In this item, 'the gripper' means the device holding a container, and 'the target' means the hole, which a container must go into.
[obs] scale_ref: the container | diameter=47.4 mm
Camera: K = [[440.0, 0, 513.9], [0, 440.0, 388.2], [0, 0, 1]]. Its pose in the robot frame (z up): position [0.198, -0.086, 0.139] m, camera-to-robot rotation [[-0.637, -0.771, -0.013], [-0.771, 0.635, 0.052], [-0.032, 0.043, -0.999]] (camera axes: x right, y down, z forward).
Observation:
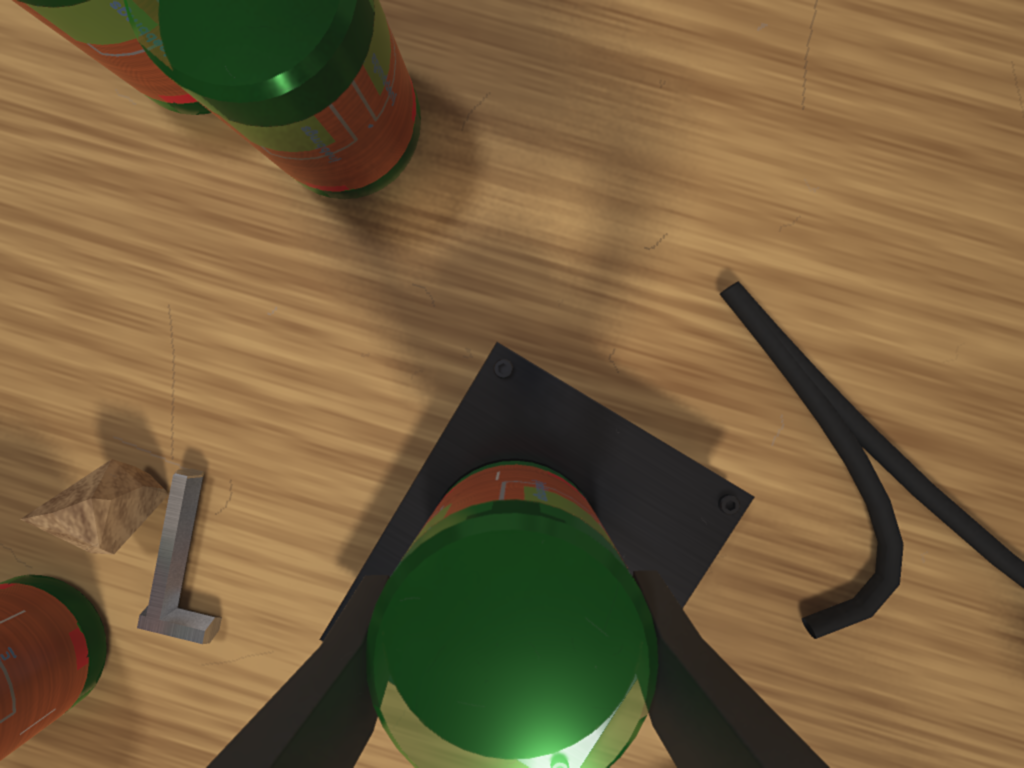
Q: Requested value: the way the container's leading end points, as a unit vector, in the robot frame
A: [-0.01, 0.04, -1.00]
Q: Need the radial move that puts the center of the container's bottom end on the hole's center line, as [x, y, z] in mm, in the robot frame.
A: [-0.3, 0.4, 0.0]
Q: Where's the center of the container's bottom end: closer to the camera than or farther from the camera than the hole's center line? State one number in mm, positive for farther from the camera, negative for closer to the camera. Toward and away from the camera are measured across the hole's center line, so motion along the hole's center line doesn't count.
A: -0.4
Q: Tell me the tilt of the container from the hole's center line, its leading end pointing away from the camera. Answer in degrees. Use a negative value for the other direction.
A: 2
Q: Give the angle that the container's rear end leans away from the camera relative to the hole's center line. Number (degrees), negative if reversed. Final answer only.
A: -2
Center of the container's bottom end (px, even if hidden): [514, 544]
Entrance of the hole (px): [514, 544]
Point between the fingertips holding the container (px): [512, 612]
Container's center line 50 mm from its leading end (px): [511, 654]
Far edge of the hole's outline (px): [507, 628]
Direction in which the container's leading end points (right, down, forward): [0.01, -0.01, 1.00]
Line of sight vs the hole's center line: 22 degrees
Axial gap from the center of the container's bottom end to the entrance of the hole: 1.1 mm
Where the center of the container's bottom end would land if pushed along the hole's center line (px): [514, 543]
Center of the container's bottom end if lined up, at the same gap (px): [514, 546]
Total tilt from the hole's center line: 2 degrees
